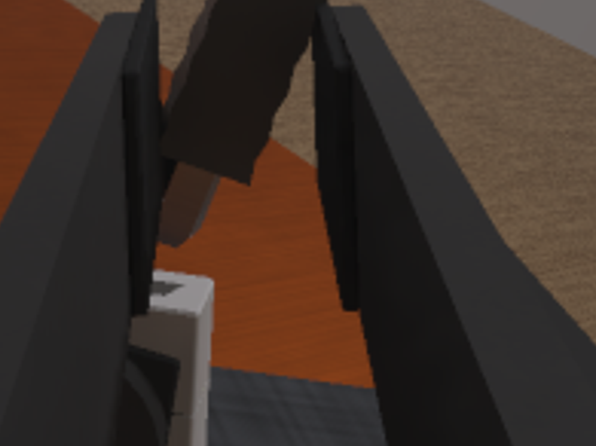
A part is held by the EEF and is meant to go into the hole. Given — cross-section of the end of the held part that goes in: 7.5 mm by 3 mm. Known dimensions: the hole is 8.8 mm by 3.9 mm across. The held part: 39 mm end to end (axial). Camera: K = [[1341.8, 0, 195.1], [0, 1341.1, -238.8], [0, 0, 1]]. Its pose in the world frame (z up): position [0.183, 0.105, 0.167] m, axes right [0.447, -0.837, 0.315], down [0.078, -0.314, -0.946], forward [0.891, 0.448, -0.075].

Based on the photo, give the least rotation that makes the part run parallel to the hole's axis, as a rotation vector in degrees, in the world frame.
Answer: [-19, -3, -1]

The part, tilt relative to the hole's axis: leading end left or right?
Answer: Left

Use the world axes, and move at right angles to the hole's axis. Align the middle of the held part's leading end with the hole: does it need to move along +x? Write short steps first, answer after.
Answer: Move right ≈ -1.8 mm, along [0.46, -0.85, 0.27]
Move farther from the camera ≈ 12.5 mm, along [0.88, 0.47, -0.01]
x: -1.8 × 0.46 + 12.5 × 0.88 = 10.2 mm
Final answer: Yes

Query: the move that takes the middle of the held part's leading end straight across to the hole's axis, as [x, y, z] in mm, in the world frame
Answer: [10.2, 7.4, -0.6]

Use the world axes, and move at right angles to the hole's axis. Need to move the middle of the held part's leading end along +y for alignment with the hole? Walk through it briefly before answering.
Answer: Move right ≈ -1.8 mm, along [0.46, -0.85, 0.27]
Move farther from the camera ≈ 12.5 mm, along [0.88, 0.47, -0.01]
y: -1.8 × -0.85 + 12.5 × 0.47 = 7.4 mm
Final answer: Yes

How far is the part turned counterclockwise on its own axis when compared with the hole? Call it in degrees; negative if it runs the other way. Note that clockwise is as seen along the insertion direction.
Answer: +14

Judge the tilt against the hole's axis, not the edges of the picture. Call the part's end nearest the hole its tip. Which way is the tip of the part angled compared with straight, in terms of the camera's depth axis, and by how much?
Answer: Away from the camera, 6°

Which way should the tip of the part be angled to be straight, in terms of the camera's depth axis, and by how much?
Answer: Toward the camera, 6°

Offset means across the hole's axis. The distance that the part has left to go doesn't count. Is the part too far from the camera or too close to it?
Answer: Too close to the camera, by 12.5 mm.

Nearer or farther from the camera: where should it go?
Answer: farther

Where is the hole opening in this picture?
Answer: (148, 286)

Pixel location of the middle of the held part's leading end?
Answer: (165, 239)

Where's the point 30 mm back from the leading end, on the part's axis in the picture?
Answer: (256, 16)

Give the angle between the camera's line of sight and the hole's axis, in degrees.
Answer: 65°

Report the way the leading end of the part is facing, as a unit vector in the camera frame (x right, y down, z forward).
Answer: [-0.36, 0.92, 0.16]

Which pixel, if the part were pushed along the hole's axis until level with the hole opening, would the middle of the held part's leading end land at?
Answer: (160, 335)
